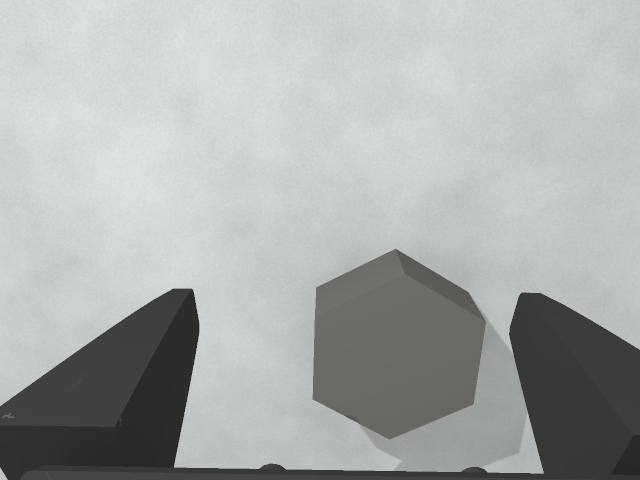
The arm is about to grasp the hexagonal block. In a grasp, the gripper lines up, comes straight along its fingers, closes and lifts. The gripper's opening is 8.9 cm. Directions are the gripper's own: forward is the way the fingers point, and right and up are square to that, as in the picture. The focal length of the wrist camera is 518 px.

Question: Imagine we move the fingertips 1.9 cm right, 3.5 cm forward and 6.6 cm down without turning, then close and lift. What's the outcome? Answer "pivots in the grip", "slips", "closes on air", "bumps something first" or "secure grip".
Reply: secure grip

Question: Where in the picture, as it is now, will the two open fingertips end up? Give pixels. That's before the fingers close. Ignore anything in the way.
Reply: (282, 371) and (501, 374)

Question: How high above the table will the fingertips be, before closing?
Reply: 1.3 cm
